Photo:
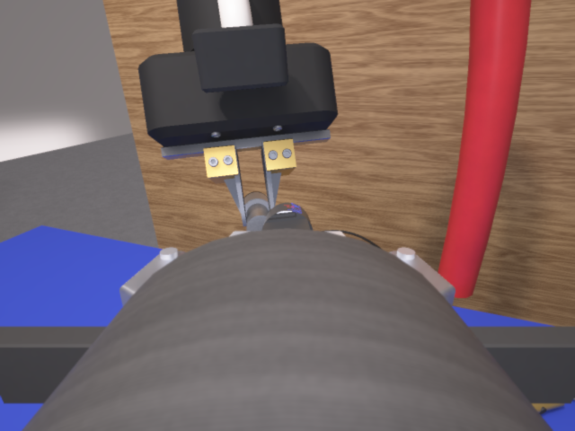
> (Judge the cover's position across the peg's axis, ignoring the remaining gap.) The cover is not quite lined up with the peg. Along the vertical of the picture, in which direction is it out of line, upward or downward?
Upward

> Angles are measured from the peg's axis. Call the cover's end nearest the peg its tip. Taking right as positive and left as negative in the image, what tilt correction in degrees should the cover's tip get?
-8°

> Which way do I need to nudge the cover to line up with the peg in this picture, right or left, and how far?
Left, 14.7 mm

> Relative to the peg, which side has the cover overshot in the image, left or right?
Right

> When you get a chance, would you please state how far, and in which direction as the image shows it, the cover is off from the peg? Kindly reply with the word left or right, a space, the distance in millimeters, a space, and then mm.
right 14.7 mm
